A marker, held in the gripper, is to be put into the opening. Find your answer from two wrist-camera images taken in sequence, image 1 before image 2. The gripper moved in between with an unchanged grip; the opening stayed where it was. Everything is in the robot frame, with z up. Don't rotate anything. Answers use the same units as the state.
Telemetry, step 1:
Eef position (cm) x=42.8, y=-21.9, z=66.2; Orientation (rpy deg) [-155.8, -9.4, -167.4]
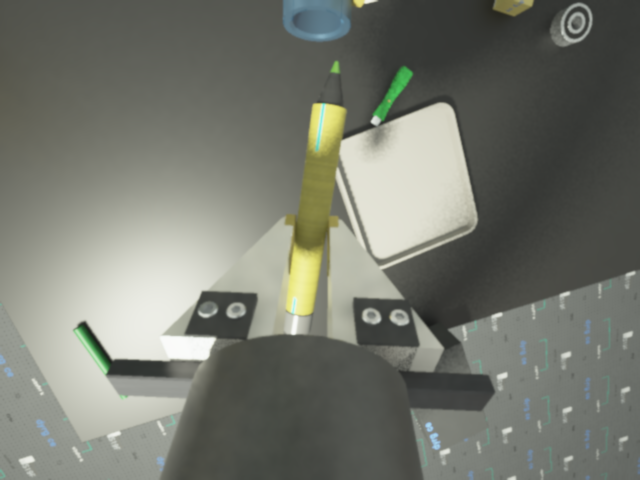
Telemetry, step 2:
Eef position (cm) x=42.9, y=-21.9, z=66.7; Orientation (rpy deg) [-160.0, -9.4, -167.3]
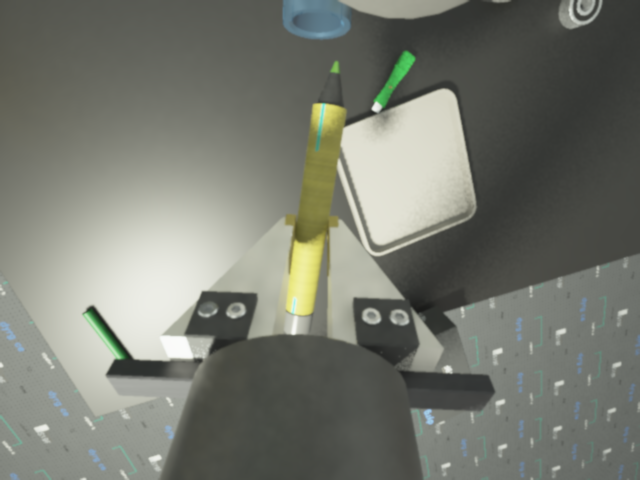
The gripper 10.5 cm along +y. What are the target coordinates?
x=42.9, y=-11.4, z=66.7
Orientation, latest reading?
[-160.0, -9.4, -167.3]
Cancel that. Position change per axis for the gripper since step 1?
x=0.1, y=0.0, z=0.5
